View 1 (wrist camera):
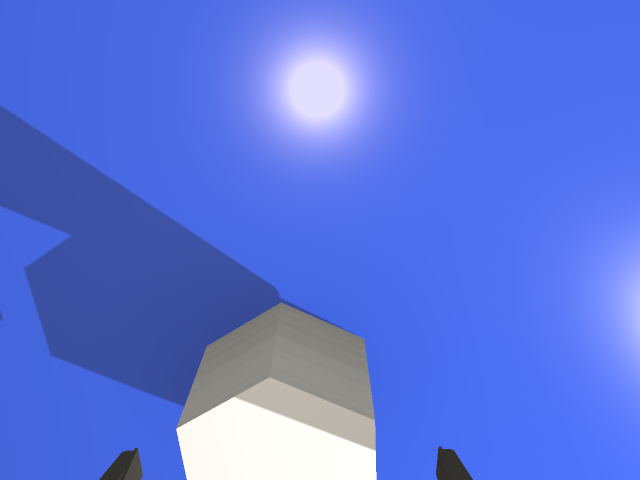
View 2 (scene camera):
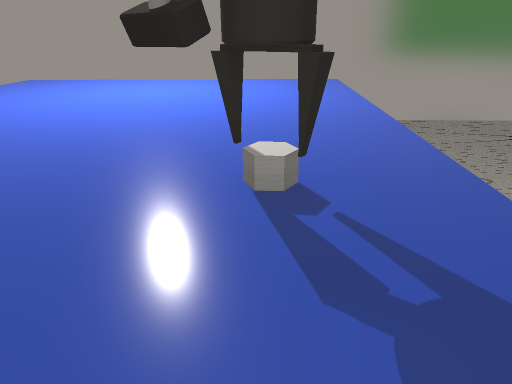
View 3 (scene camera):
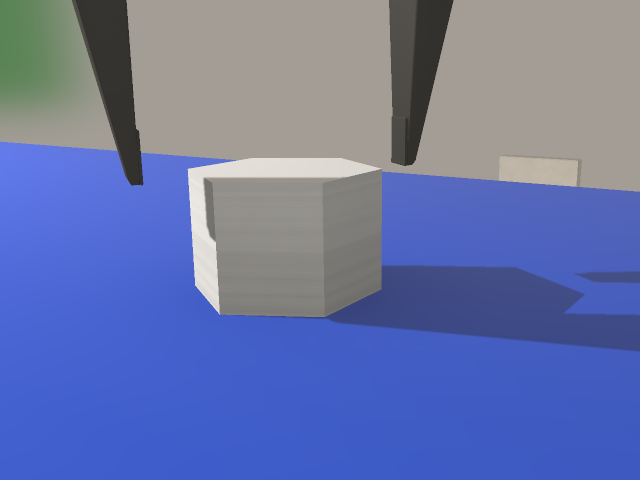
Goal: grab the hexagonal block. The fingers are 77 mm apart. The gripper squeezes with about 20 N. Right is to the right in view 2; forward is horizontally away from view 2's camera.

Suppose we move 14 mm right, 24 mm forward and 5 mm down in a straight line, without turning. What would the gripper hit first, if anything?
Nothing
